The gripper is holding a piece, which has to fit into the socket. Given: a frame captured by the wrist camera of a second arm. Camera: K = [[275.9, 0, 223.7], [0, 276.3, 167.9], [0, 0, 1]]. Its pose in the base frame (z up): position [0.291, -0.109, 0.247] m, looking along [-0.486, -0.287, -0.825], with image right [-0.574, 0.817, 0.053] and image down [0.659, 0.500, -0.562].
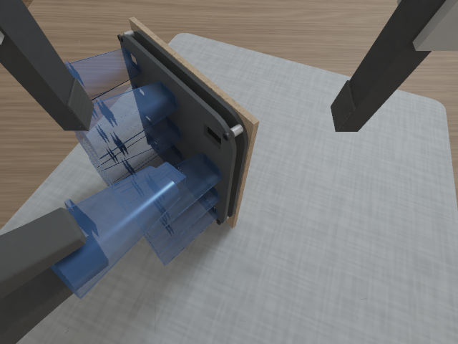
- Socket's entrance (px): (212, 136)
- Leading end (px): (175, 173)
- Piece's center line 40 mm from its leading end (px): (111, 221)
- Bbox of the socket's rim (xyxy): [203, 122, 221, 150]
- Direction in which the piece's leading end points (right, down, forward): [0.59, -0.50, 0.63]
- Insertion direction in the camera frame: [0.76, -0.51, 0.40]
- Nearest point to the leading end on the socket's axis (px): (166, 163)
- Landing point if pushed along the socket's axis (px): (221, 145)
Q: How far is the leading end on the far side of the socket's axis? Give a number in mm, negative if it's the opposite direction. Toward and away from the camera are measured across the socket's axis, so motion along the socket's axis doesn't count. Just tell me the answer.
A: -5.3
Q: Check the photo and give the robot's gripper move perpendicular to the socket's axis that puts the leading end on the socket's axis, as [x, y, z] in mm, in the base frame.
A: [-2.2, -8.6, -0.7]
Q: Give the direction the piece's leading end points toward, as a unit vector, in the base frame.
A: [-0.98, 0.05, -0.21]
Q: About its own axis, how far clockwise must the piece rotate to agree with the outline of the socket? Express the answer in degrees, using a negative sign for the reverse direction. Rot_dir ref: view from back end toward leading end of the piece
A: 0
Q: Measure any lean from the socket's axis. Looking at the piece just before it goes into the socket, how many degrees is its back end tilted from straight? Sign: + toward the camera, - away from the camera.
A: +16°
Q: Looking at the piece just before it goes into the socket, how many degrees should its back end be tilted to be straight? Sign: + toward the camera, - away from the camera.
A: -16°
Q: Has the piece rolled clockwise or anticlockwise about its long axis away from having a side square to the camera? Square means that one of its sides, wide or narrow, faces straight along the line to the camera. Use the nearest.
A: Anticlockwise
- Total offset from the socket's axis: 8.9 mm
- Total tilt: 16°
